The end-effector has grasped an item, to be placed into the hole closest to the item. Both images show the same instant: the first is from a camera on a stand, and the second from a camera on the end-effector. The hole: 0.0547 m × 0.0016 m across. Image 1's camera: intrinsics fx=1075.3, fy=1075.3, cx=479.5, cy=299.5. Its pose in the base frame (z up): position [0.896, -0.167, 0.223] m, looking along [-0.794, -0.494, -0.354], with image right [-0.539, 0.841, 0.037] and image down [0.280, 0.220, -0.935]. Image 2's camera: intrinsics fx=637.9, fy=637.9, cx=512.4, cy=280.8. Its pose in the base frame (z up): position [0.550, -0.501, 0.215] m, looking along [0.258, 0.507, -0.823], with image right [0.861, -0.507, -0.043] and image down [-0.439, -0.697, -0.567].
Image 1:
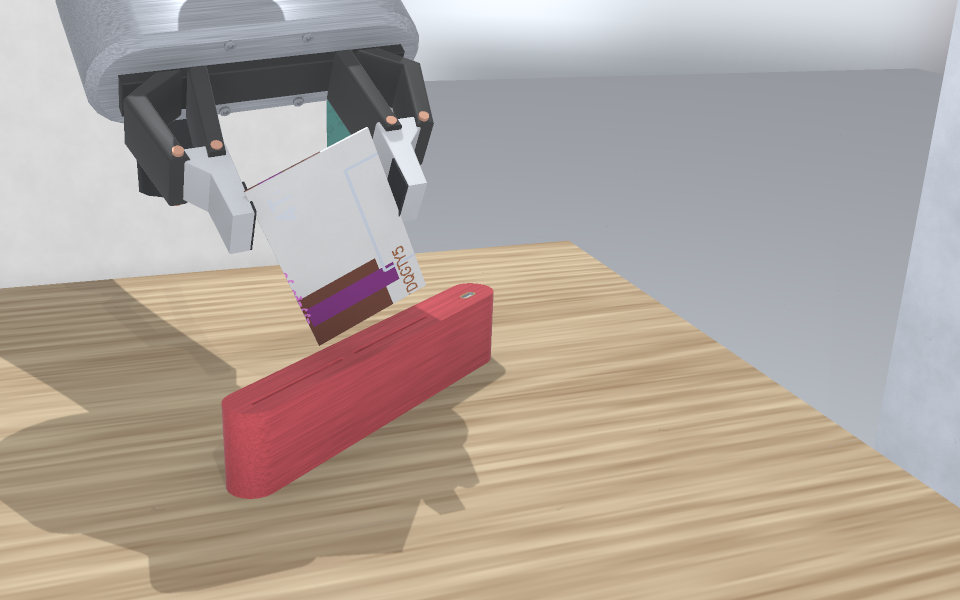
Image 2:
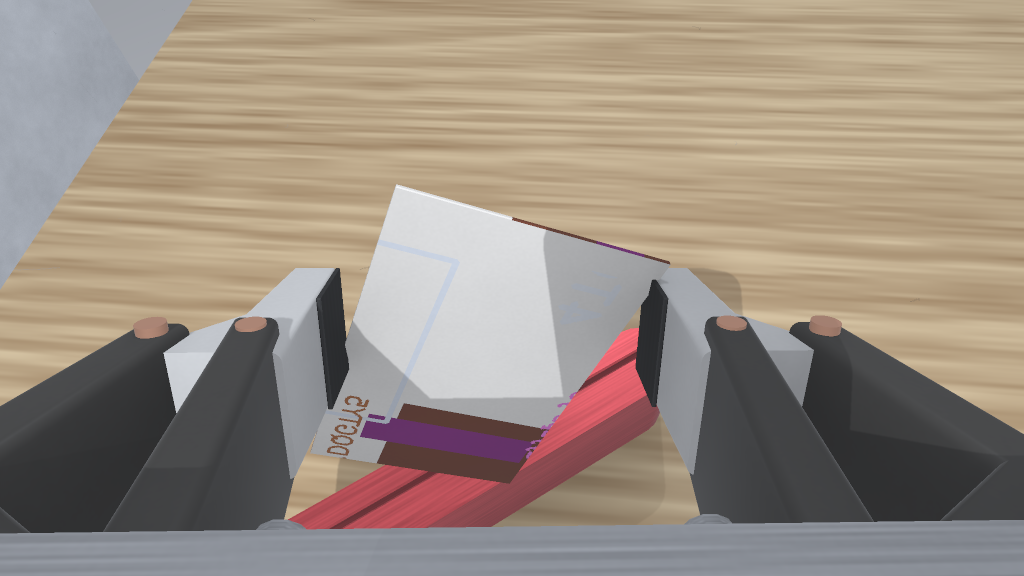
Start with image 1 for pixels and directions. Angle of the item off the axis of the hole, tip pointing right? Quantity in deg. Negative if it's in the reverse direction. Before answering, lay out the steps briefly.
Tip at [373, 314]
50 mm back along its center line: [336, 229]
If it were straight, that would be at [373, 204]
The difference has a component of 35.7 px left
At about 2.43 px/mm, that's 35.7 / 2.43 = 14.7 mm
Its top leans asin(14.7 / 50) = 17° that way, so its tip points right
Answer: 17

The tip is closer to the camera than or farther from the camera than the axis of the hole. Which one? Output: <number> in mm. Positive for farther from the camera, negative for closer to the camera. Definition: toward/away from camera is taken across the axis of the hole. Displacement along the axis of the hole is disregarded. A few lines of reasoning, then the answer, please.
Image 1: tip at [373, 314], hole at [392, 333]
Image 2: tip at [414, 468], hole at [379, 502]
Let g be the gap along the axis, d the offset away from image 1's camera, and s the offset to the right in image 1
s ≈ -8.5 mm
In image 1 it looks 7.9 mm out along the axis: 0.92 g + 0.38 d = 7.9
In image 2 it looks 11.9 mm across the axis (right is positive): -0.9 d - 0.44 s = 11.9
Solving: g = 12.3 mm, d = -9.1 mm
Answer: -9.1

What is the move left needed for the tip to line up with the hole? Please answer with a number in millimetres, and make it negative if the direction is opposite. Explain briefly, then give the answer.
Tip at [373, 314], hole at [392, 333]
Gap along the axis ≈ 12.4 mm
Pushed straight in, it lands at [373, 341]
Its miss has a component of 19.2 px left
Scale that way ≈ 2.25 px/mm
Offset = 19.2 / 2.25 = 8.5 mm
Answer: -8.5

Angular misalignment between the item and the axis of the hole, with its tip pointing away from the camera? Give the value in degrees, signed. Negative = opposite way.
22

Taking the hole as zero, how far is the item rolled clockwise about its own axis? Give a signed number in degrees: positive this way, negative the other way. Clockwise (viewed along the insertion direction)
30
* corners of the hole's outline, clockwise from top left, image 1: [353, 351], [425, 315], [428, 316], [356, 352]
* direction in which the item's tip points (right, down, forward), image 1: [0.23, 0.71, 0.67]
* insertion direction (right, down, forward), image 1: [-0.04, 0.93, 0.35]
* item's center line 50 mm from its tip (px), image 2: [476, 350]
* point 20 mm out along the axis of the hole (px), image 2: [362, 479]
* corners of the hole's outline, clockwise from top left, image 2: [286, 552], [463, 450], [465, 455], [289, 557]
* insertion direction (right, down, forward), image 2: [0.04, 0.57, 0.82]
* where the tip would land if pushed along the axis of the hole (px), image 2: [421, 482]

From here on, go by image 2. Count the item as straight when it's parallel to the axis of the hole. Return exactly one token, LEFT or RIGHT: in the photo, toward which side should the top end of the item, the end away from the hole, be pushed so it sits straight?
LEFT
